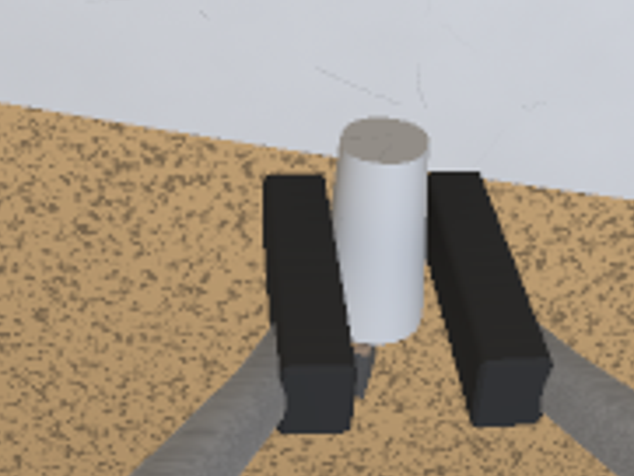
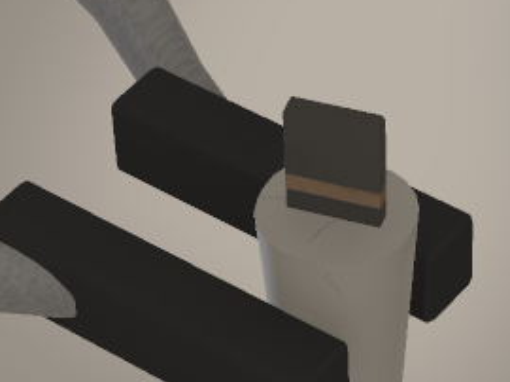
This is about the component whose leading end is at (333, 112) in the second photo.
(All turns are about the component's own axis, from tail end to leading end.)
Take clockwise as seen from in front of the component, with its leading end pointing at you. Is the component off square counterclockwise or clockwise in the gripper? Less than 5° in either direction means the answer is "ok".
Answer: Counterclockwise
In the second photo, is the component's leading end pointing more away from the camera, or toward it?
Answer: Toward
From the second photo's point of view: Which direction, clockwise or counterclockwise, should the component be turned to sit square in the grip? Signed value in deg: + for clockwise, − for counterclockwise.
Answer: 17
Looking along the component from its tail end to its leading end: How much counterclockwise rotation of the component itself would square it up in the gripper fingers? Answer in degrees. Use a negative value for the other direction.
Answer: 17
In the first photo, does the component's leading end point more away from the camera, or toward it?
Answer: Away
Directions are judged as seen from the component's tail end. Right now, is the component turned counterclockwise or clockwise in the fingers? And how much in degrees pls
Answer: 17° clockwise
